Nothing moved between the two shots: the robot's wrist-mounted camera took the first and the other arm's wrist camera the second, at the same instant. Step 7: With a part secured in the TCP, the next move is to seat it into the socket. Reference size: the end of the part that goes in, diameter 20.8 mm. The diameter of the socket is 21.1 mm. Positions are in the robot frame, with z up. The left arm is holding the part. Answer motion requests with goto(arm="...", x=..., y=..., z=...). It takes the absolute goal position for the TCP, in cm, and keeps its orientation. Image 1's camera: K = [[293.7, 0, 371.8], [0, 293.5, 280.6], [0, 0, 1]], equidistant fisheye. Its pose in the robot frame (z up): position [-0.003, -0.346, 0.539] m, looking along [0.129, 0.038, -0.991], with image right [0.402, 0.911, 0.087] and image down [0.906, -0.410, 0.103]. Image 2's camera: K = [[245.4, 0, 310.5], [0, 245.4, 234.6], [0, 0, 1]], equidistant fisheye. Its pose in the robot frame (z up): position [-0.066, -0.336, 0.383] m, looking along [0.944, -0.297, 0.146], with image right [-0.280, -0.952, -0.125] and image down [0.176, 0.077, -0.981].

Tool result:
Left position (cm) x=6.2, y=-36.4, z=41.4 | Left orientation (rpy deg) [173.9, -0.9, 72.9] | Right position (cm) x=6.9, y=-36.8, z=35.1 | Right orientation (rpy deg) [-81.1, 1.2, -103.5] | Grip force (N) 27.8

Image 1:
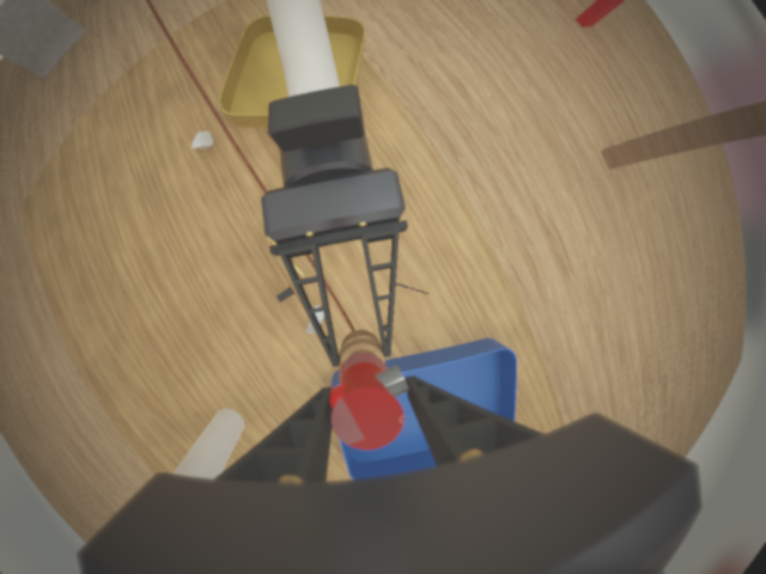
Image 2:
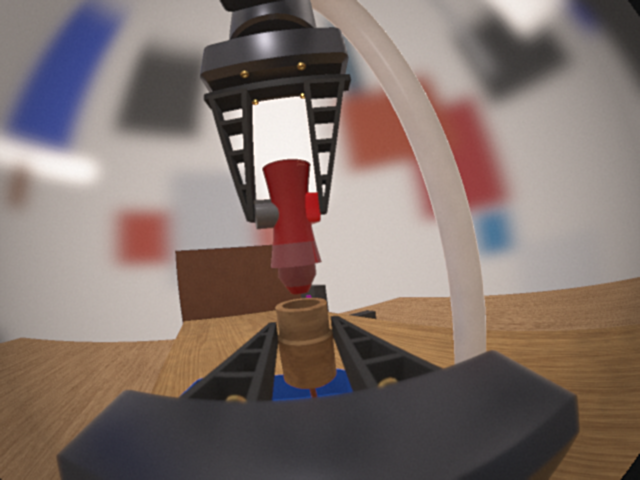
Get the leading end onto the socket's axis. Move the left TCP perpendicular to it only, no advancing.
goto(arm="left", x=6.2, y=-36.4, z=41.4)

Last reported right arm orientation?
[-81.1, 1.2, -103.5]
